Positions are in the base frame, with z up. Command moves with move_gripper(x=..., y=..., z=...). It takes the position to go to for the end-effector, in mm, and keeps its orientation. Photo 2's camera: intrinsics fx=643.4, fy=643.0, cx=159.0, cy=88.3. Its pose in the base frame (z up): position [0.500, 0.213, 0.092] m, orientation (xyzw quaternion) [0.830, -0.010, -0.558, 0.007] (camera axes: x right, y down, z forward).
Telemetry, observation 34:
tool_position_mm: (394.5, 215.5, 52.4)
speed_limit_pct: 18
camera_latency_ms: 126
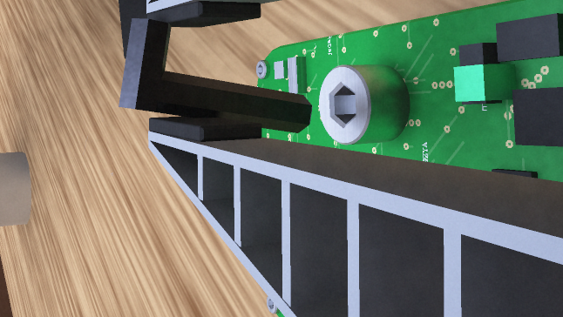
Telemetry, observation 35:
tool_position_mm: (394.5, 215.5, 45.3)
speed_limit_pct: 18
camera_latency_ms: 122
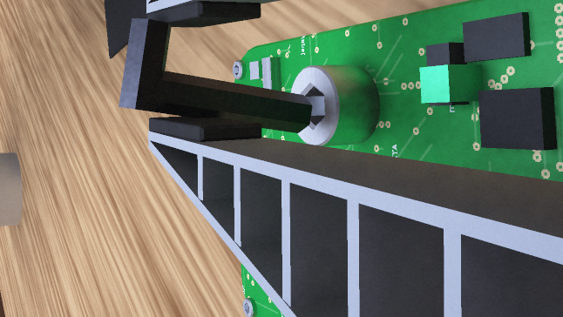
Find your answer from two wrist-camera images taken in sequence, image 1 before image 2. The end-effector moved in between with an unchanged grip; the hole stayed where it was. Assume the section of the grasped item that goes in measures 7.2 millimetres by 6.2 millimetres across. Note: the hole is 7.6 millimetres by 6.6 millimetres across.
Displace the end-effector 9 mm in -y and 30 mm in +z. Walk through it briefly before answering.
Now at (394.5, 215.5, 45.3)
Move by (0.0, -9.0, 30.0)
x: 394.5 + 0.0 = 394.5
y: 215.5 - 9.0 = 206.5
z: 45.3 + 30.0 = 75.3
=> move_gripper(x=394.5, y=206.5, z=75.3)

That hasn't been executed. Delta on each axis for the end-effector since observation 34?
(0.0, 0.0, -7.1)
